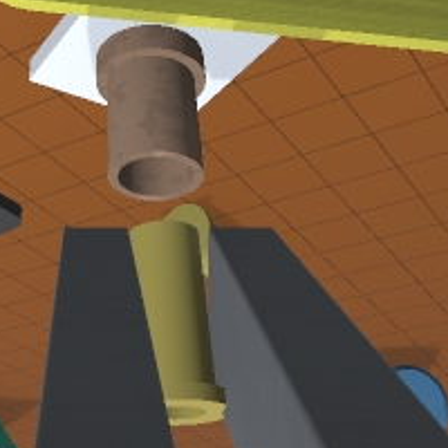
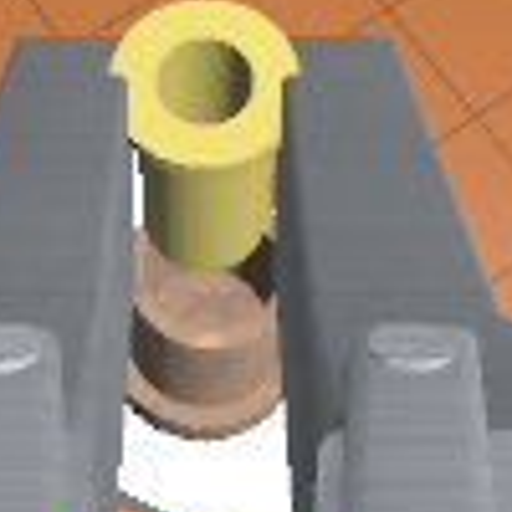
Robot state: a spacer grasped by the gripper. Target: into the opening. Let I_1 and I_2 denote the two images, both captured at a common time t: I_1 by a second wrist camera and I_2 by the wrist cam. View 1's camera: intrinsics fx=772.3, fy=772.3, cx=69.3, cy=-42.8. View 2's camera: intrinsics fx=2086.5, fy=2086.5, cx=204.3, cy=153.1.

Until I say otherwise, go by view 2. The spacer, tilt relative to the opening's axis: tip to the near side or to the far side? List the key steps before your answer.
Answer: If it were straight, the spacer would be seen about 21° from end-on
It's seen about 25° from end-on
Its back end leans 25 - 21 = 4° to the far side, so its tip points to the near side
Answer: Near side
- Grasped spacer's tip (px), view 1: [163, 235]
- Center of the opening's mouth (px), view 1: [155, 177]
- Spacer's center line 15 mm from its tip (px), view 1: [171, 339]
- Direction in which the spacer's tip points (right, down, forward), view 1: [0.00, -0.74, 0.67]
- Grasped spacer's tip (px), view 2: [204, 213]
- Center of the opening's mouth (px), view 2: [211, 267]
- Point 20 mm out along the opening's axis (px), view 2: [219, 183]
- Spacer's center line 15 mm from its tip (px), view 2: [204, 135]
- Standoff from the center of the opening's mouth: 8.9 mm
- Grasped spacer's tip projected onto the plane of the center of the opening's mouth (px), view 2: [201, 249]
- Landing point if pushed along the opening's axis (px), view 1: [160, 182]

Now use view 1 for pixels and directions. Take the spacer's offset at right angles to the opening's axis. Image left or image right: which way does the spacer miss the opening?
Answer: Image right

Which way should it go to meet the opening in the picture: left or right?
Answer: Left
